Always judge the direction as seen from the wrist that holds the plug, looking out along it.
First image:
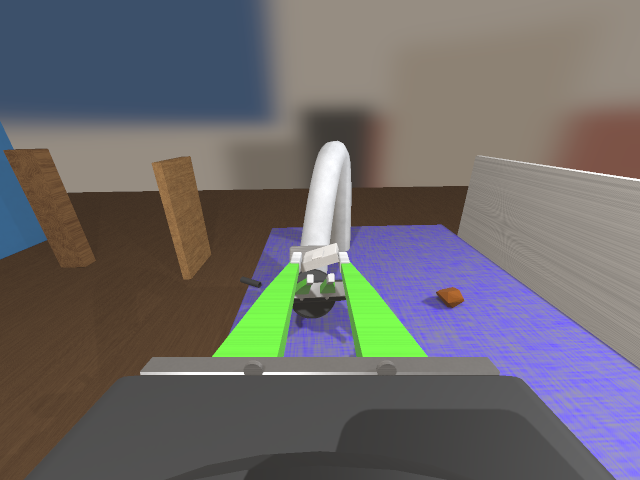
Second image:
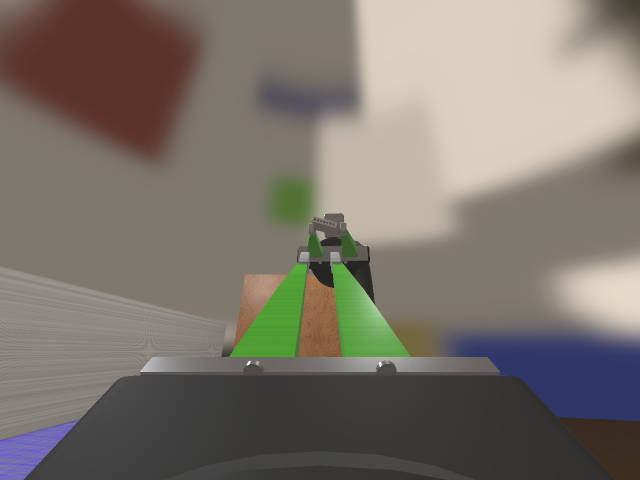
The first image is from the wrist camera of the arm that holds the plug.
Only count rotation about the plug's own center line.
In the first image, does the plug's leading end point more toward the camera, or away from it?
away
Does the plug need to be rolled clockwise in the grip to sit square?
yes
